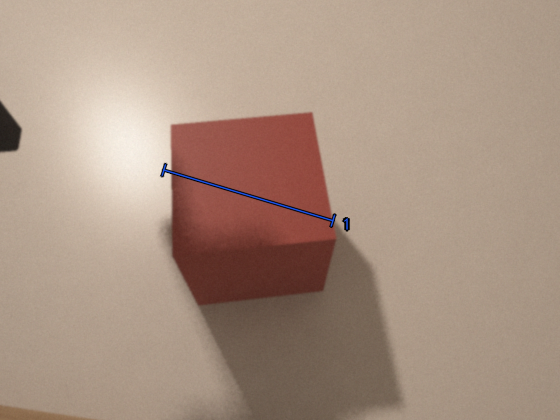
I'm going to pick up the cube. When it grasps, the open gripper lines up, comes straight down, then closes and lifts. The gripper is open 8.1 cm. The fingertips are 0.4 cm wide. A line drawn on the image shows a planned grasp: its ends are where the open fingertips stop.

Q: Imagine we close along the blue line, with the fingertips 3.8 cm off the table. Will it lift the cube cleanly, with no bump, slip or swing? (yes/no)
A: yes
